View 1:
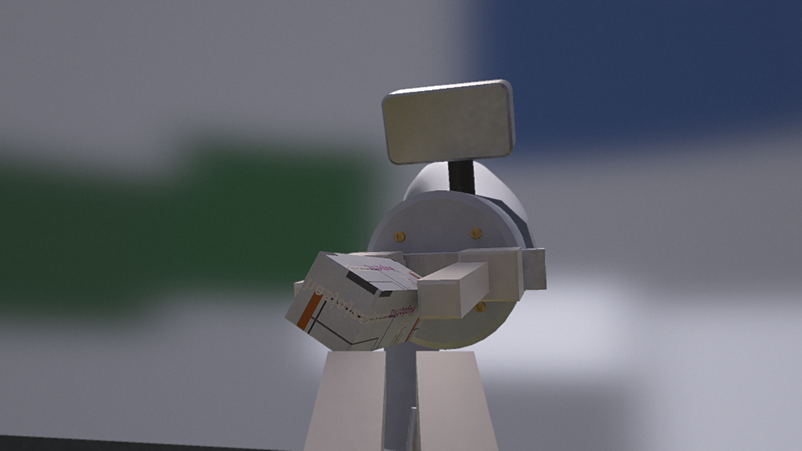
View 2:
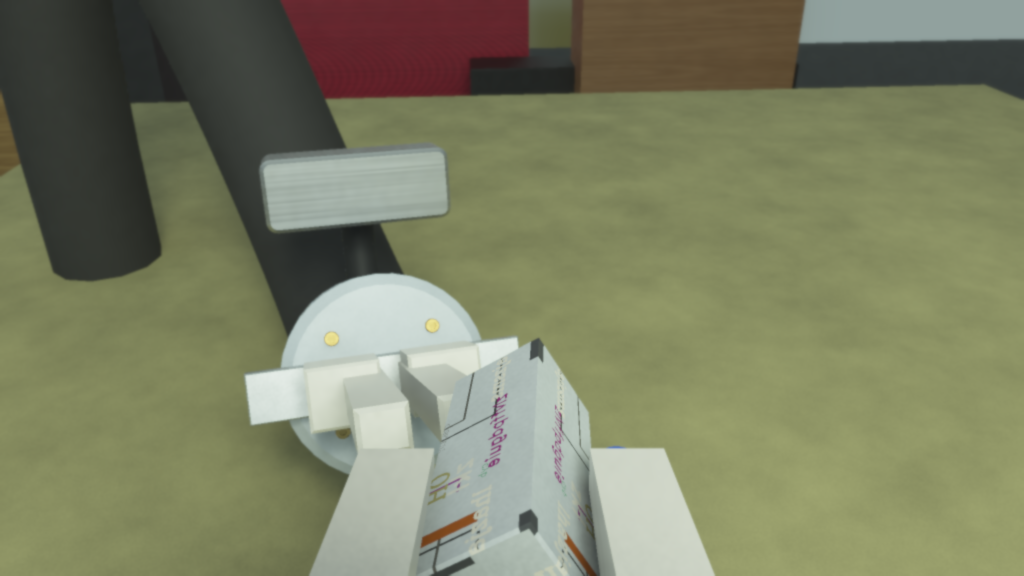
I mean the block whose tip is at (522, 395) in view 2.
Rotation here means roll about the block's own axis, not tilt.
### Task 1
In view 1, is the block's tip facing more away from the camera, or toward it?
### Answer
toward
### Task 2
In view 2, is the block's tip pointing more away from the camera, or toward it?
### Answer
away
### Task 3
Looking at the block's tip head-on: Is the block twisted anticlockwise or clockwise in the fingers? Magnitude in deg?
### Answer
clockwise, 31.7°
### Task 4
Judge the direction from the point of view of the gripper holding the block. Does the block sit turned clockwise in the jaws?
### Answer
no
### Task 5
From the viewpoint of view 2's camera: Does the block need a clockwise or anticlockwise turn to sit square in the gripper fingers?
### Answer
clockwise
